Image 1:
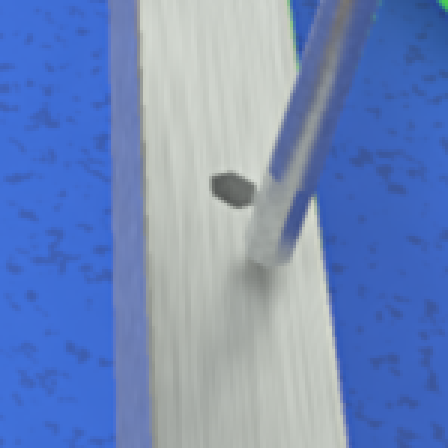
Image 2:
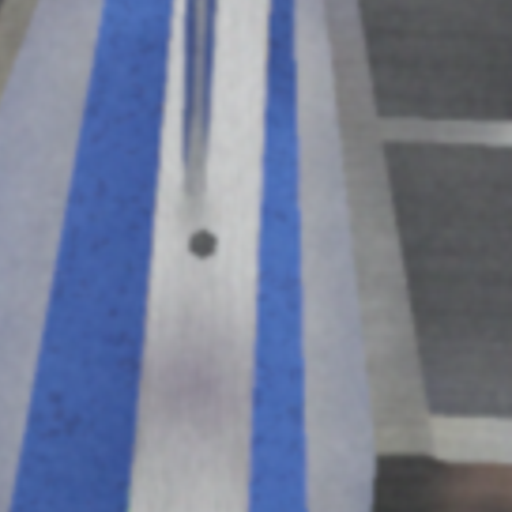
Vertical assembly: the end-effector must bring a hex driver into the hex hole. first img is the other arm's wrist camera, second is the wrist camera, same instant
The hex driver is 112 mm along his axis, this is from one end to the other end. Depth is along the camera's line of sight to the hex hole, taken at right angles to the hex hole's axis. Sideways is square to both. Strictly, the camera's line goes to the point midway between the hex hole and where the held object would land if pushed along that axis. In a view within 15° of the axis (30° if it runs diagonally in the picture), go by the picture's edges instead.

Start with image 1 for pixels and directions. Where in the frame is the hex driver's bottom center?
(265, 252)
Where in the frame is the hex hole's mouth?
(234, 190)
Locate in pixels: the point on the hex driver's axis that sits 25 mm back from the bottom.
(336, 41)
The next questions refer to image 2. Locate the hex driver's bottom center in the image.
(194, 185)
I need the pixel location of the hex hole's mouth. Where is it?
(203, 244)
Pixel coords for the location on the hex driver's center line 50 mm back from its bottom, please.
(200, 18)
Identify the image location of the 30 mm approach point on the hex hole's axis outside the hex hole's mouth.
(204, 154)
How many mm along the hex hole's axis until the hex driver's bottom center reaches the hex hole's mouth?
1.4 mm
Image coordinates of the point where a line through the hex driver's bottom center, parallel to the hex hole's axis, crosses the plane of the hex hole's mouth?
(194, 189)
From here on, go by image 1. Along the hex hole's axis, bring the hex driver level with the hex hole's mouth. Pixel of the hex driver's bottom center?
(262, 262)
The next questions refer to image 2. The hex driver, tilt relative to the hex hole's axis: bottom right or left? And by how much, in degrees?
left, 1°
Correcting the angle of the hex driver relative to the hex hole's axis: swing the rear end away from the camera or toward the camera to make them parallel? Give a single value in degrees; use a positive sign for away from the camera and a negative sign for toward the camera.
0
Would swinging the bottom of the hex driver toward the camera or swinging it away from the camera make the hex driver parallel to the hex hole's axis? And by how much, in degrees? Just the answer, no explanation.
0°
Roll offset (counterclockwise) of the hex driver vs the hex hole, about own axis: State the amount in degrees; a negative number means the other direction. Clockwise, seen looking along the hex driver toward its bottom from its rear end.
1
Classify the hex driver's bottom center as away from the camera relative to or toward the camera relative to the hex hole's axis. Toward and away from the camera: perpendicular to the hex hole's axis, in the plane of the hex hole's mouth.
away
